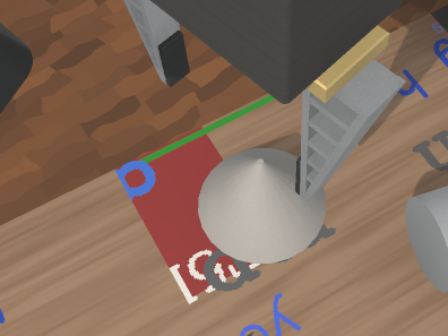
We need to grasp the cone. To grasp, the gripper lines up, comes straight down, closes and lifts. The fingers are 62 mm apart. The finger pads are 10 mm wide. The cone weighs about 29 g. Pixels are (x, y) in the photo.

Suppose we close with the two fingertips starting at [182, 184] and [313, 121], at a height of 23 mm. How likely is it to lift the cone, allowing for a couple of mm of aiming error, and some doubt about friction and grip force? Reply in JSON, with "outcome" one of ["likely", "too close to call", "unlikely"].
{"outcome": "unlikely"}
